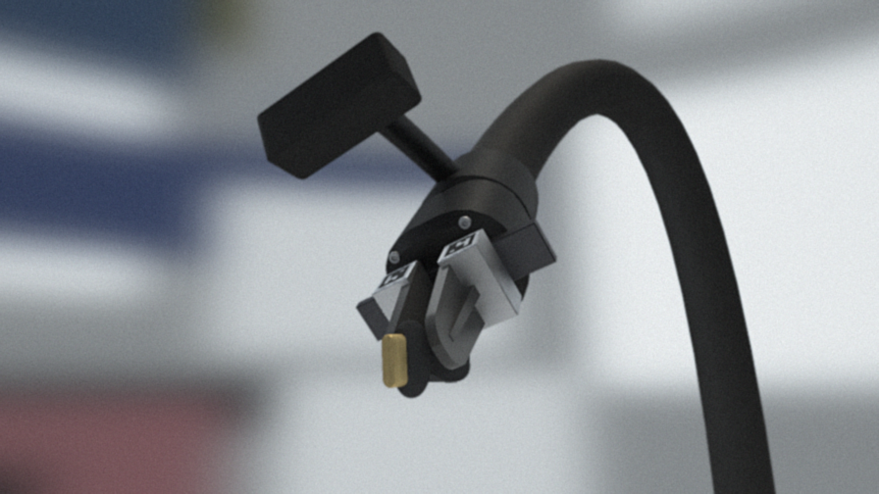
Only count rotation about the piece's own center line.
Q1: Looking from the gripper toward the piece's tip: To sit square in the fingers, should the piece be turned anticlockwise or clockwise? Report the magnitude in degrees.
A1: 18.6° clockwise
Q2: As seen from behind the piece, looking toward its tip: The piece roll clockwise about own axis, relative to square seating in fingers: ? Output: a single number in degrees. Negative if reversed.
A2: -18.6
